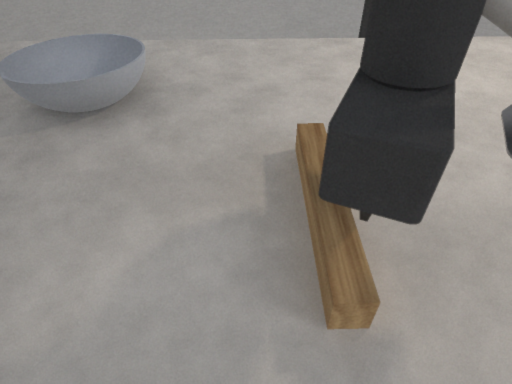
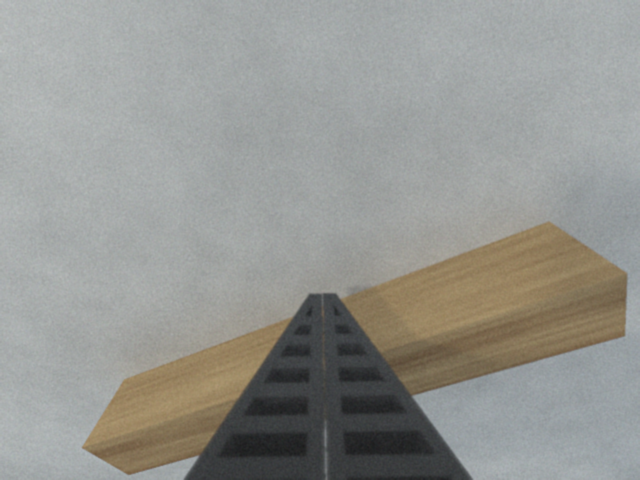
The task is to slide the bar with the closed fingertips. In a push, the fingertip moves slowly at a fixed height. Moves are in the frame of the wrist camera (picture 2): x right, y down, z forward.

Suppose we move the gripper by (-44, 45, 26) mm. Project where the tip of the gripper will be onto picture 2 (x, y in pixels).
(216, 394)

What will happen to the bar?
It slides, and turns counterclockwise by about 10° (seen from above).
